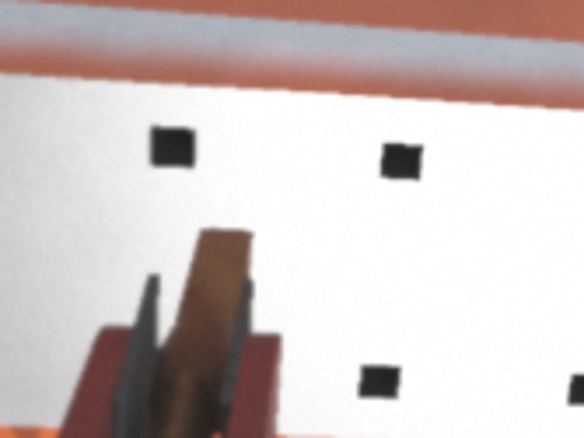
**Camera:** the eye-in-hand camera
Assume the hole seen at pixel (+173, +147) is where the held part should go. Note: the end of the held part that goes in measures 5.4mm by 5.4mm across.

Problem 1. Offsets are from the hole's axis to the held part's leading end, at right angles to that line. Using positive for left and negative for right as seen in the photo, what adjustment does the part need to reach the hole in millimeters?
+8.6 mm
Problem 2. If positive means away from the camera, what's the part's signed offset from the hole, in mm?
-7.7 mm
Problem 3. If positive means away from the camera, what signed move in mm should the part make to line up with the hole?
+7.7 mm
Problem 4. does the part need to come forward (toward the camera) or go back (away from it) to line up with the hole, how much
back, 7.7 mm
